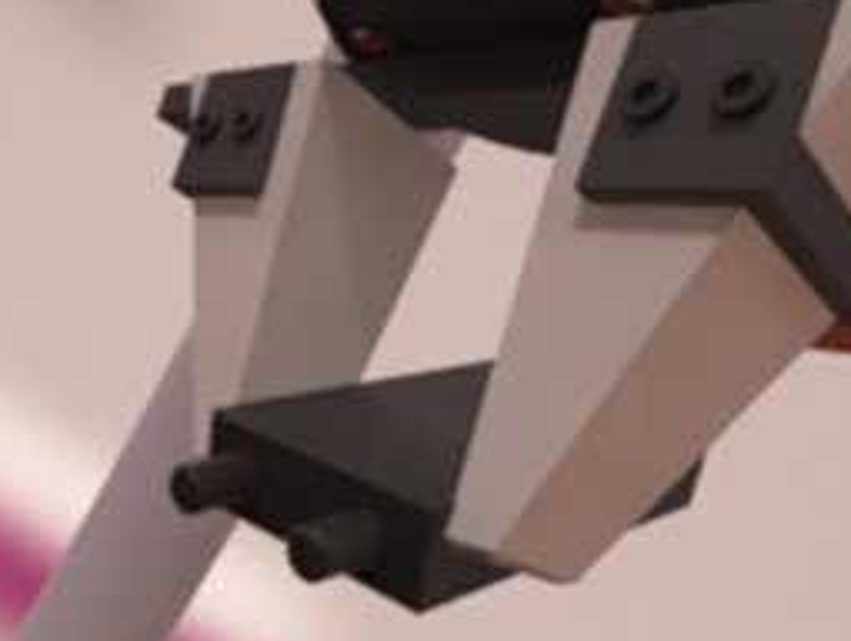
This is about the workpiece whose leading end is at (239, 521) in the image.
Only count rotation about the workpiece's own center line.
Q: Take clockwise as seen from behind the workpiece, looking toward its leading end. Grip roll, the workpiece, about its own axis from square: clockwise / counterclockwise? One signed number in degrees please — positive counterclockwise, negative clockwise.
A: 7.2
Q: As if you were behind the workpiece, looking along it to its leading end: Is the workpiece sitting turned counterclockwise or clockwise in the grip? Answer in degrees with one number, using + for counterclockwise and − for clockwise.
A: 7.2
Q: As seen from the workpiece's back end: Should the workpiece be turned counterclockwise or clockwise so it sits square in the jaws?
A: clockwise
